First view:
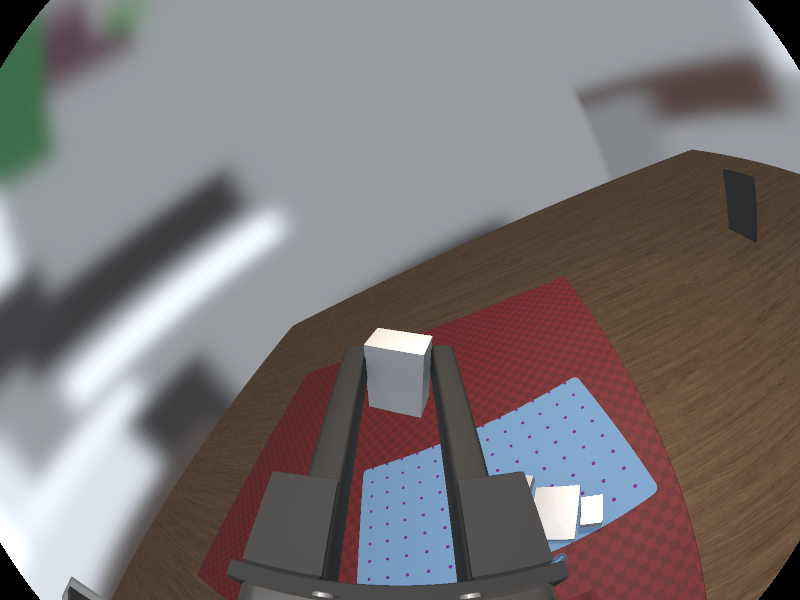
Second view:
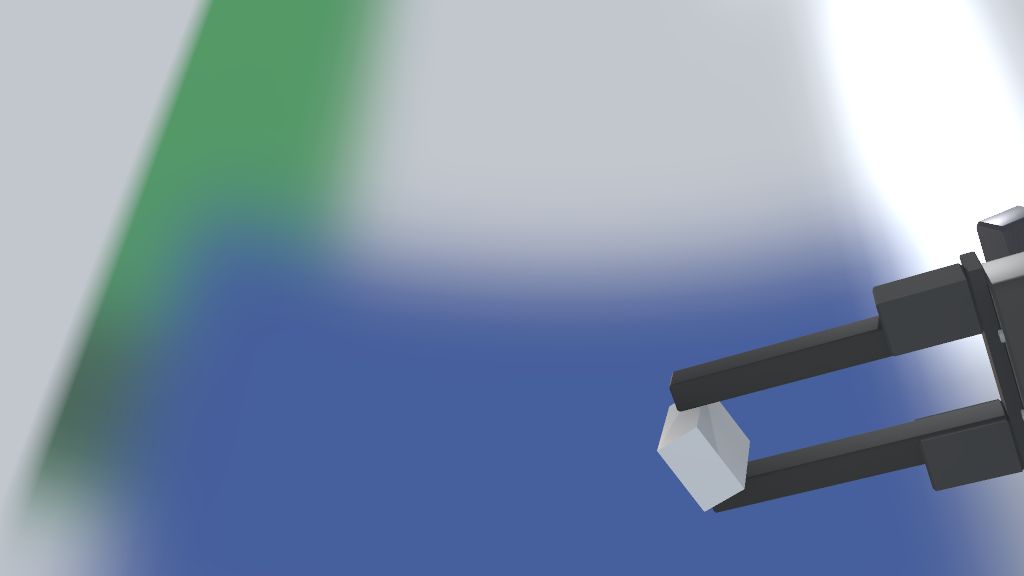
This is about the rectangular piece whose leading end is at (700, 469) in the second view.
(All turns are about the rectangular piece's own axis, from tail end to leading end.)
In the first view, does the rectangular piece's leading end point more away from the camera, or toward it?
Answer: away
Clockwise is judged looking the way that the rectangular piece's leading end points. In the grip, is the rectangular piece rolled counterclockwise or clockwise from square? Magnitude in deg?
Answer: clockwise, 18 degrees
